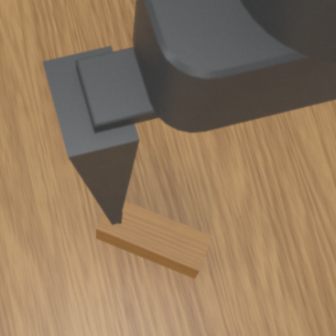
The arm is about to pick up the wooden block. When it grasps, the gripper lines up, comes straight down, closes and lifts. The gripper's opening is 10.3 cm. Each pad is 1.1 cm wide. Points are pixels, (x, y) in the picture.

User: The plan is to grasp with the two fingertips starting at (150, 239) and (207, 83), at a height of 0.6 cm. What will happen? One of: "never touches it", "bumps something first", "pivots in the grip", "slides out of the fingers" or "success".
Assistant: bumps something first
